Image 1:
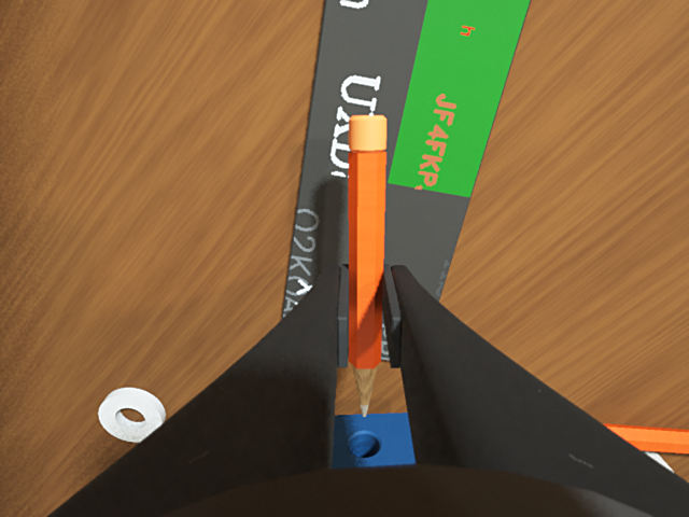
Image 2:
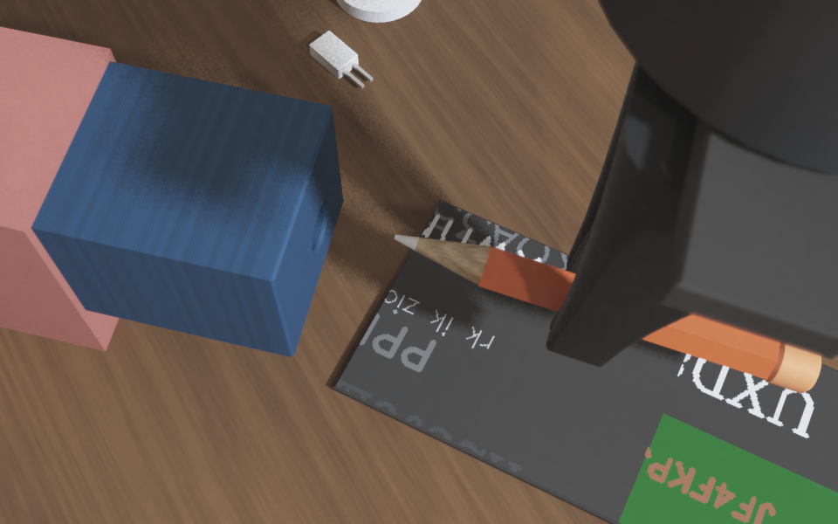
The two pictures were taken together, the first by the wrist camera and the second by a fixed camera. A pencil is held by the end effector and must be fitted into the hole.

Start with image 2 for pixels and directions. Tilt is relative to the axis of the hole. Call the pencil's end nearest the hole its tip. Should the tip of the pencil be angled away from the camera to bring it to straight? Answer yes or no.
yes

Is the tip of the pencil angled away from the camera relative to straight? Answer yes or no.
no

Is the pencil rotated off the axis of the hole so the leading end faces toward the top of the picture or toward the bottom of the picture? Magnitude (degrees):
Up, 6°

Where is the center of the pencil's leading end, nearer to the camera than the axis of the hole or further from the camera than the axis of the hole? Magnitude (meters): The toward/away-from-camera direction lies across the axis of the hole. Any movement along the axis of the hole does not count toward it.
Nearer, 0.0044 m

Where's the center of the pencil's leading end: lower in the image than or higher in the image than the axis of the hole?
Higher
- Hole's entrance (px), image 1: [364, 443]
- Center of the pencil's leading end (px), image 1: [364, 416]
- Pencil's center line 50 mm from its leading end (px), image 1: [365, 280]
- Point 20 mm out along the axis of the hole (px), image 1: [362, 402]
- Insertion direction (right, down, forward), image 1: [0.05, 0.90, 0.43]
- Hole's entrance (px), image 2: [320, 228]
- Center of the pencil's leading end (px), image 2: [394, 236]
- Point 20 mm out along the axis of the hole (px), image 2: [403, 246]
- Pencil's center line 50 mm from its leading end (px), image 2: [605, 305]
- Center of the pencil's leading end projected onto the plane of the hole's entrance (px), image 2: [318, 220]
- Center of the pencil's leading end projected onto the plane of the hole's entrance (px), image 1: [366, 454]

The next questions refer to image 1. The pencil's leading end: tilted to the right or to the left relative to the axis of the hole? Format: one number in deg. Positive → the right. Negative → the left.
-3

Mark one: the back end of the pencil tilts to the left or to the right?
right
